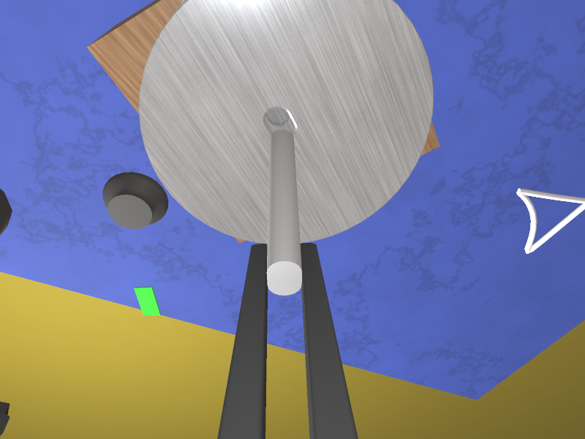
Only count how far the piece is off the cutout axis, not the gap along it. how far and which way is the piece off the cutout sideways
1 mm left
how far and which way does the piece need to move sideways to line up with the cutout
1 mm right
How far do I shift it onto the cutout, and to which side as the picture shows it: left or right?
1 mm to the right
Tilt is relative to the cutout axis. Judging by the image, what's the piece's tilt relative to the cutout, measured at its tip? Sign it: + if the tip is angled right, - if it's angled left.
5.8°
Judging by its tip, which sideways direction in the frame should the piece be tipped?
Left
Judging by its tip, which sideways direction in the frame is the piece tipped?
Right
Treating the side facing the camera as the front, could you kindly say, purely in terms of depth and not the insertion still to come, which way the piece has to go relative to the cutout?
Toward the front
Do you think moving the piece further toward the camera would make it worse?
No
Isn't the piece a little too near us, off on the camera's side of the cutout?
No
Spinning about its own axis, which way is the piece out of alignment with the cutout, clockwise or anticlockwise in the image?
It's out clockwise.
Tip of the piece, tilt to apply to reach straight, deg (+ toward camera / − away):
-6.1°
